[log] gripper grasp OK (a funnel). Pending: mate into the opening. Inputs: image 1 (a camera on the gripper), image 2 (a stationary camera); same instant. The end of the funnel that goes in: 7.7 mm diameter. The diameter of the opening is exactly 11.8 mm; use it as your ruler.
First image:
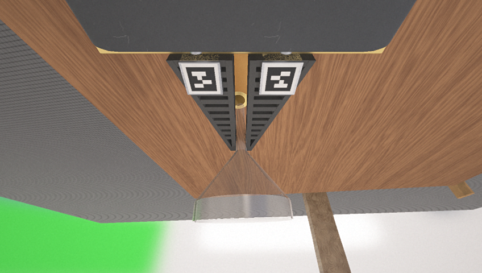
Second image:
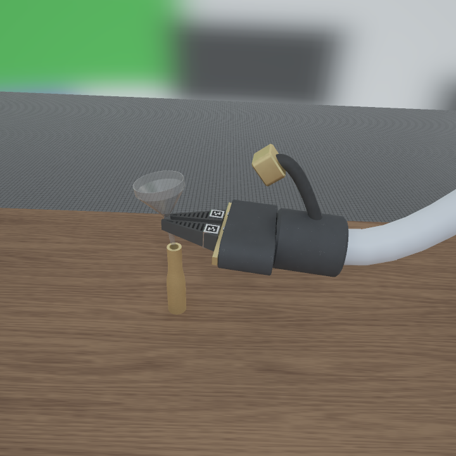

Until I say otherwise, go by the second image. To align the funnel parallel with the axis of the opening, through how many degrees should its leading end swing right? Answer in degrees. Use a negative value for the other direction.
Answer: -9

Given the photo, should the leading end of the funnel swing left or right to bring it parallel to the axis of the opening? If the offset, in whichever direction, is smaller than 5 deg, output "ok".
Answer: left

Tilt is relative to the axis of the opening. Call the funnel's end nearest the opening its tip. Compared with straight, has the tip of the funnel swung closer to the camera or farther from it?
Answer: closer

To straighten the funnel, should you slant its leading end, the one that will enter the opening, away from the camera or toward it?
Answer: away

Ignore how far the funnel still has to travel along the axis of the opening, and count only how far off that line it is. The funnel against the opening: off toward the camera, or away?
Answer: toward the camera
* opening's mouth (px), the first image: [238, 100]
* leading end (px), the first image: [240, 105]
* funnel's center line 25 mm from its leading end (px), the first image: [240, 131]
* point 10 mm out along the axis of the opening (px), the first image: [238, 108]
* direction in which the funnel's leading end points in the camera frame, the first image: [-0.02, -0.87, 0.48]
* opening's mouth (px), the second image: [174, 246]
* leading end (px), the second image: [173, 243]
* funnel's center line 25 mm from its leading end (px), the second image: [169, 226]
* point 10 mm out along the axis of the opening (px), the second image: [173, 240]
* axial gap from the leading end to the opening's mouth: 6.1 mm
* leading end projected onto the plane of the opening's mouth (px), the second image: [173, 247]
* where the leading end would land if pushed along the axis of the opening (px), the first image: [240, 100]
